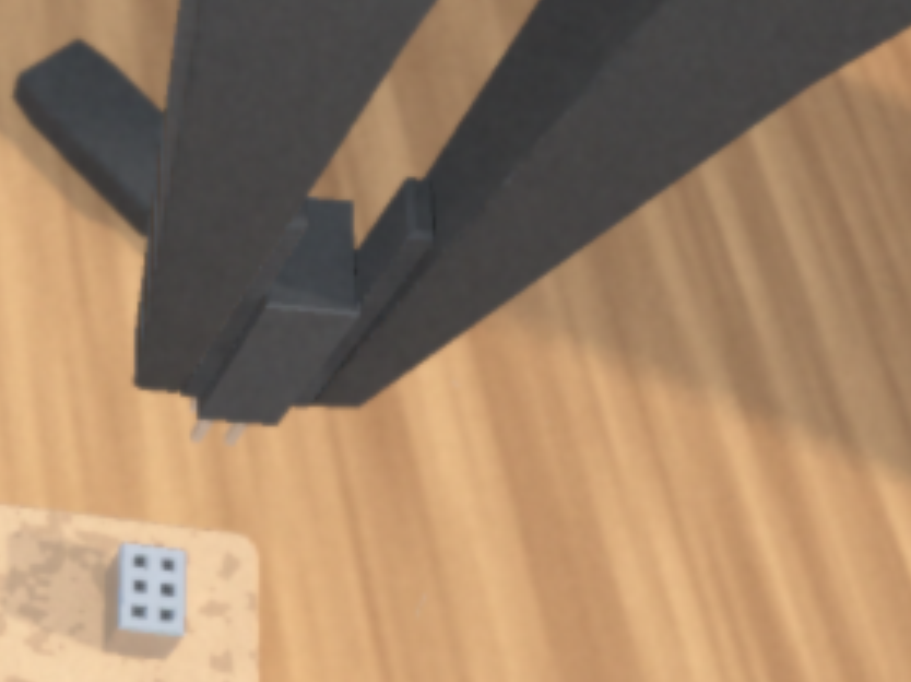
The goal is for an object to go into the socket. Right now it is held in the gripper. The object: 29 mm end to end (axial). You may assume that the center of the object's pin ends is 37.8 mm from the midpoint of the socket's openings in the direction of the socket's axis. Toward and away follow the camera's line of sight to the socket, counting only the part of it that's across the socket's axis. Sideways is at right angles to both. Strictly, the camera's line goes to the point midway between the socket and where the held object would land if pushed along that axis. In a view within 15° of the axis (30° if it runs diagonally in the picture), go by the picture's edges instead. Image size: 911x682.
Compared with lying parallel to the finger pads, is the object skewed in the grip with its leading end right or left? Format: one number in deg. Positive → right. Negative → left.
0
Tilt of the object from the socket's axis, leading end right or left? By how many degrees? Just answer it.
1° left
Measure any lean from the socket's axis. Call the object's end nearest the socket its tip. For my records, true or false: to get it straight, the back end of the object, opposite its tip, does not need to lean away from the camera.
False
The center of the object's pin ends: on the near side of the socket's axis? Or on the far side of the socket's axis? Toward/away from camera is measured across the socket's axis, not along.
far side
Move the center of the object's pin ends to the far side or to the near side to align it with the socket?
near side
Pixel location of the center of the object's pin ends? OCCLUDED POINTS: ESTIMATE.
(211, 408)
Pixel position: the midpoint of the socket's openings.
(153, 587)
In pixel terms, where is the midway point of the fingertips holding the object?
(242, 378)
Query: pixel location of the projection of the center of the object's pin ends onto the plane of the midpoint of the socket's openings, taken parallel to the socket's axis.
(124, 560)
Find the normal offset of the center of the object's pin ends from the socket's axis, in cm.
0.50
